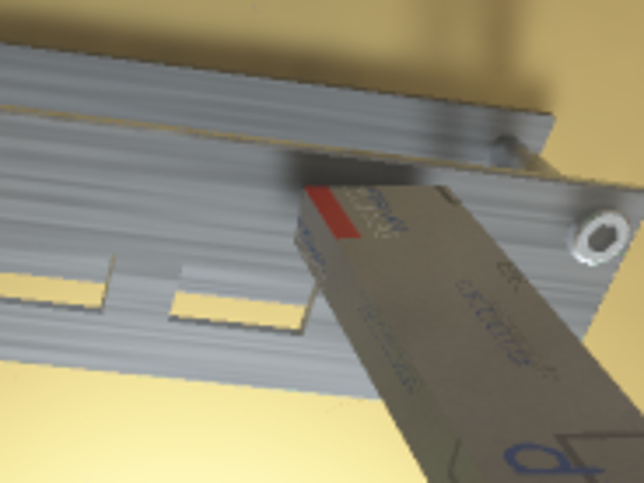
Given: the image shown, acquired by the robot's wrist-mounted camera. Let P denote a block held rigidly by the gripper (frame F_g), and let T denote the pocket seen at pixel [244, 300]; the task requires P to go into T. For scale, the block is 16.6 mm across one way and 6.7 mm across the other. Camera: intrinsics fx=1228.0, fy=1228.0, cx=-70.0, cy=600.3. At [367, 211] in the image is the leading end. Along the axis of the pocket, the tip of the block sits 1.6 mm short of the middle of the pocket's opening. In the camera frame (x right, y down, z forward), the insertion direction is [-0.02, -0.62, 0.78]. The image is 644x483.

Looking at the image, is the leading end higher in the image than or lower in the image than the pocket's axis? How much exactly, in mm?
Higher, 11.9 mm
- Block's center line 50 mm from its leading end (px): [526, 439]
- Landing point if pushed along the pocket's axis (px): [363, 206]

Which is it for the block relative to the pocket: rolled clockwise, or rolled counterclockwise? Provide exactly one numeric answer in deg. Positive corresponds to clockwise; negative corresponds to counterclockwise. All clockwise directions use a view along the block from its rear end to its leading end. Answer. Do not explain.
-8

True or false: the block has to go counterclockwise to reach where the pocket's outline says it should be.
False.

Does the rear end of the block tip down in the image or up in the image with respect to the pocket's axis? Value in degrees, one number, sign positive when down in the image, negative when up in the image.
2

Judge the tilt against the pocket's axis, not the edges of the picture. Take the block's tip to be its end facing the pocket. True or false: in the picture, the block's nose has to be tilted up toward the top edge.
False
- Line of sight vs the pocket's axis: 29 deg
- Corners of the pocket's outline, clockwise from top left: [183, 262], [322, 278], [302, 336], [168, 321]
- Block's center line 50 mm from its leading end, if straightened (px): [540, 426]

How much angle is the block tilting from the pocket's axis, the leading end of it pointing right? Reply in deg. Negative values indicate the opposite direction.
1
